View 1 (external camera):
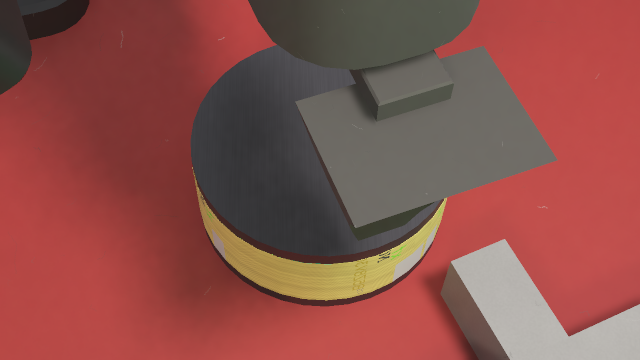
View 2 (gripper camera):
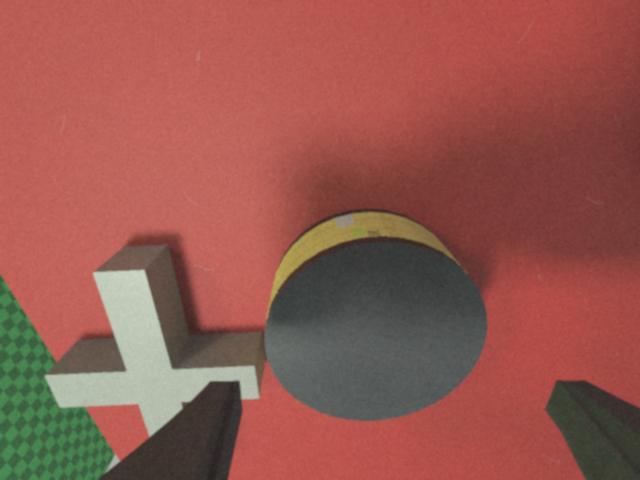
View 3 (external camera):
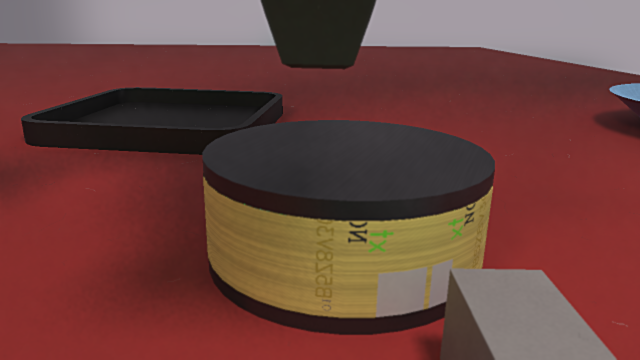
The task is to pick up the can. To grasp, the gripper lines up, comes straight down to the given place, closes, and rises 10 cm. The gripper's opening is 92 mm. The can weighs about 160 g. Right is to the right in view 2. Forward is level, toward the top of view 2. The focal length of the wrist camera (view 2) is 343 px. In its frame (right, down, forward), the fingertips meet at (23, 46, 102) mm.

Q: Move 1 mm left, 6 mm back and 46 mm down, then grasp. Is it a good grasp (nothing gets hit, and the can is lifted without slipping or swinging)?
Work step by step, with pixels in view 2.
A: Open fingertips: (260, 315) and (474, 316)
Their height above the table: 18 mm
Way in: clear.
The fingers overlap it by 17 mm from their tips.
Width at the pads: 84 mm
Once gripped, the pads press on it head-on.
Weight: about 160 g
Center of mass: (368, 315), 1 mm horizontally from the middle of where it's gripped
The pads can hold that.
Answer: Yes.

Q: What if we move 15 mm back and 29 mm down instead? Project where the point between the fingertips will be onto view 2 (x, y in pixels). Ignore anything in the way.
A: (376, 362)

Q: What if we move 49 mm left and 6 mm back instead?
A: (235, 411)

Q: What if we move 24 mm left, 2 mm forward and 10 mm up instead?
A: (317, 421)
